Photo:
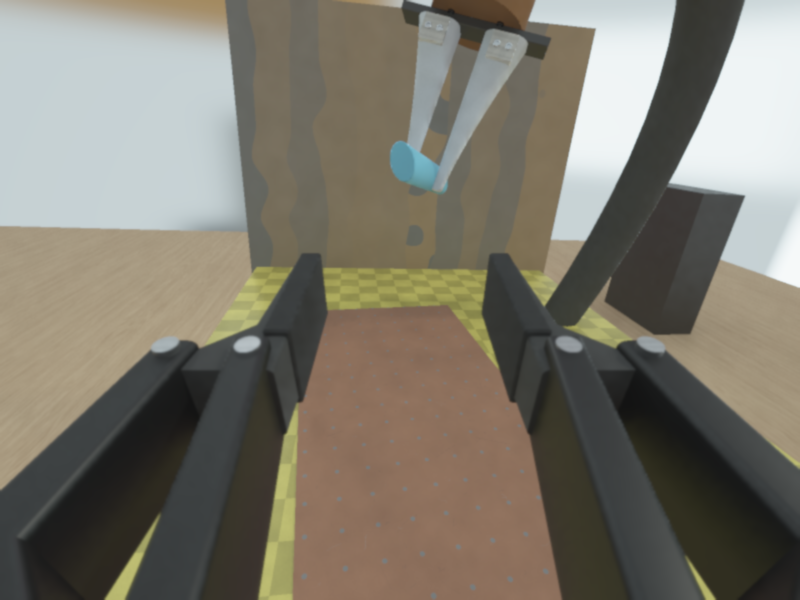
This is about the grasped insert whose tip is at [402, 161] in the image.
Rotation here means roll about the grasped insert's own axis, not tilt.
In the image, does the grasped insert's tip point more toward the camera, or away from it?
toward

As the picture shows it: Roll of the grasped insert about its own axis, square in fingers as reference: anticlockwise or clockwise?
anticlockwise
